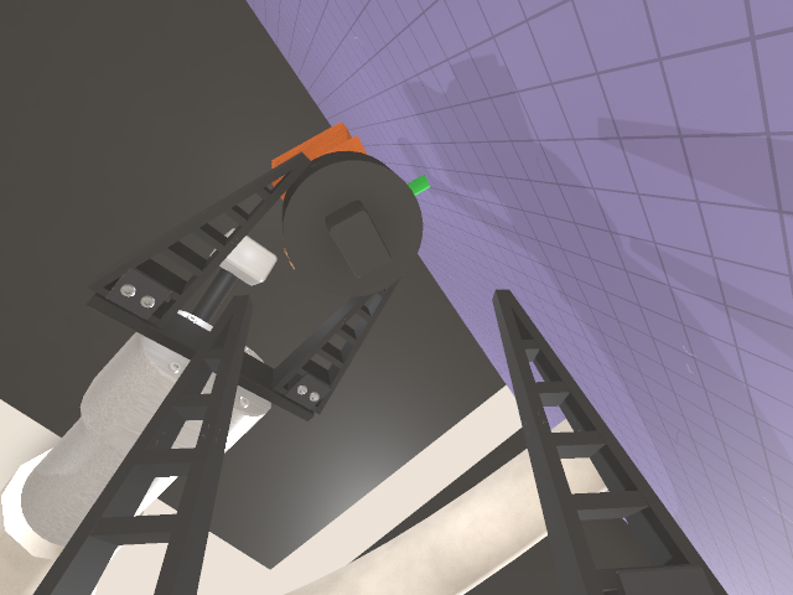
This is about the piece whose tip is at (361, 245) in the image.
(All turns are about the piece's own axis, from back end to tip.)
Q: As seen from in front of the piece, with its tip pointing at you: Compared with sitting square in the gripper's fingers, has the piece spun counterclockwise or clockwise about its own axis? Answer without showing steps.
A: Clockwise
